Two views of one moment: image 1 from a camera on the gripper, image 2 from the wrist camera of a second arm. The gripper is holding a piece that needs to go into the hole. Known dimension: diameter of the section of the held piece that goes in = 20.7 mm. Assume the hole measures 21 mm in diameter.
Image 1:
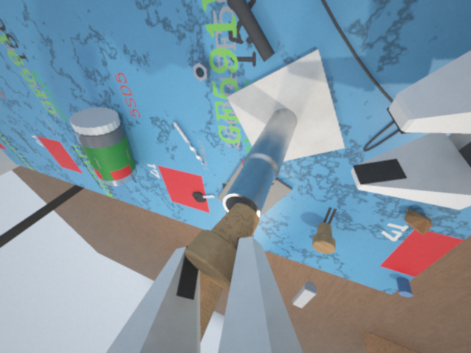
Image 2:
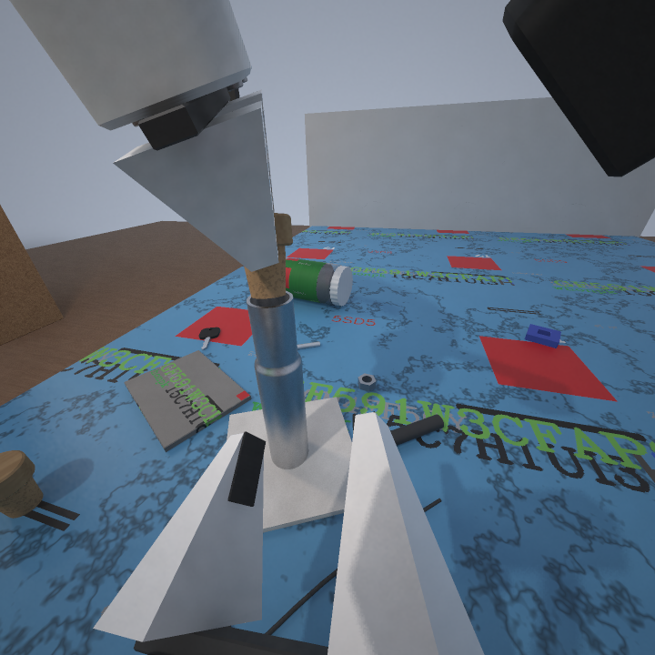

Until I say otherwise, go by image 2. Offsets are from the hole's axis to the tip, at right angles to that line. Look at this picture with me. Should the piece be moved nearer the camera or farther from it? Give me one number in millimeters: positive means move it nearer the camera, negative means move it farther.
-6 mm
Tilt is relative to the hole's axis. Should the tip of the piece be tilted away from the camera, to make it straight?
Yes
